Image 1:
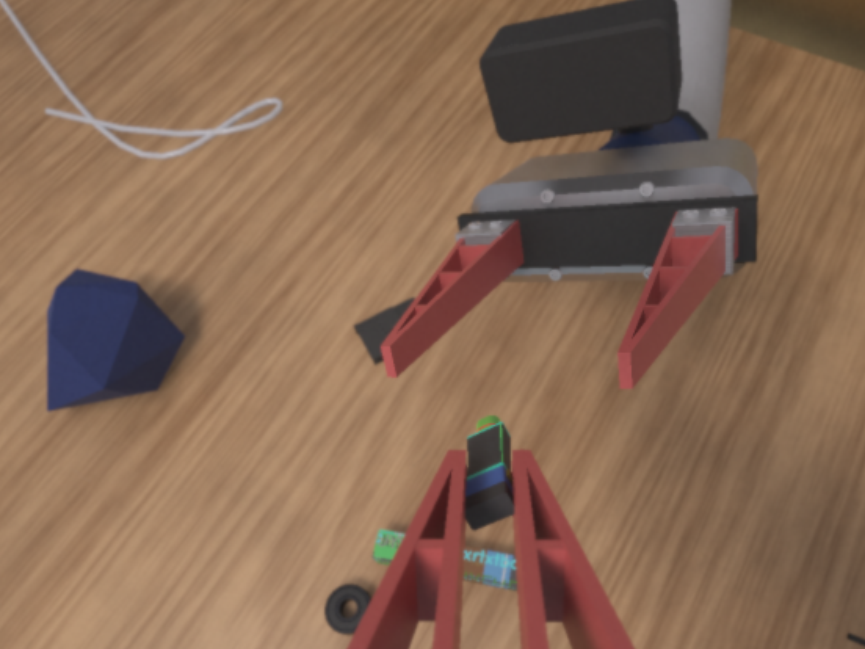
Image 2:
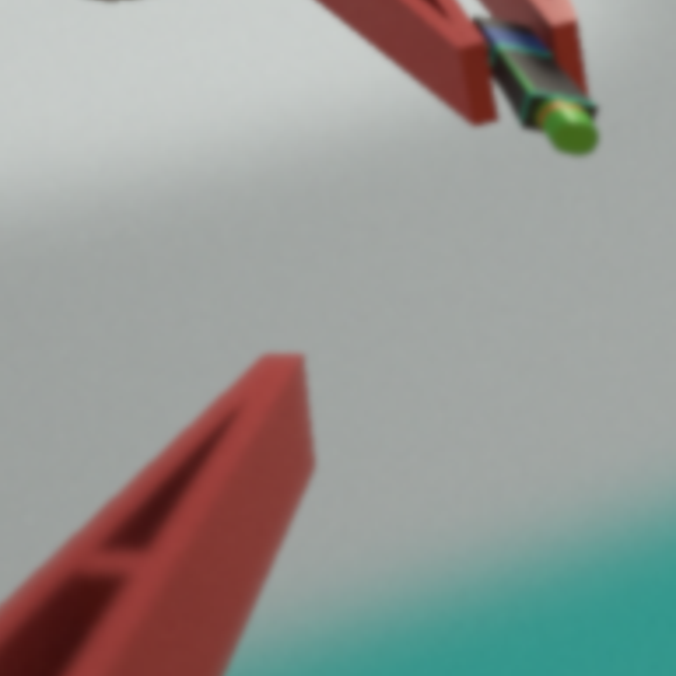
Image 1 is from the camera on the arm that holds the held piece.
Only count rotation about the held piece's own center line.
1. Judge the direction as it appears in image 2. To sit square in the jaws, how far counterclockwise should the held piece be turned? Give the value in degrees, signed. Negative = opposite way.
26
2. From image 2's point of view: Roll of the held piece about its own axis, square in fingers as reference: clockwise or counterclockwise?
Clockwise
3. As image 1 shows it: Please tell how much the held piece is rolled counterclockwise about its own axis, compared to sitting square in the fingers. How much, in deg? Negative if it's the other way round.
26
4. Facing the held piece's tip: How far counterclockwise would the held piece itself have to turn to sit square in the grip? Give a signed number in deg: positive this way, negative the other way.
26
